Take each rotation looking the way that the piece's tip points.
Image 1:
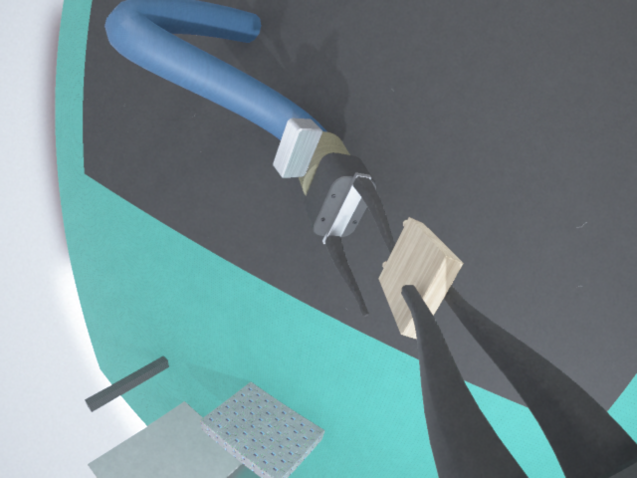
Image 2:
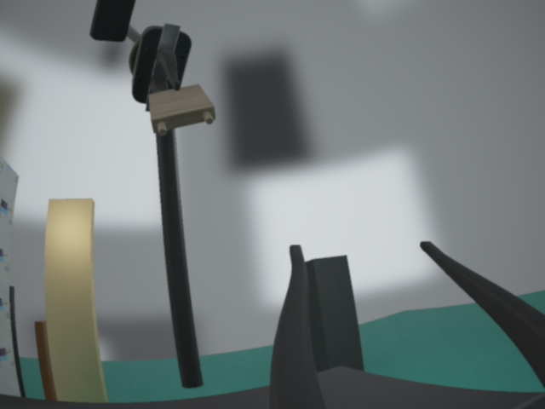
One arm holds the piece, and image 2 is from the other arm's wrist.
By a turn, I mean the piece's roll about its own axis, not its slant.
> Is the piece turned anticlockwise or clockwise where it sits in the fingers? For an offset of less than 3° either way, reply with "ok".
Clockwise
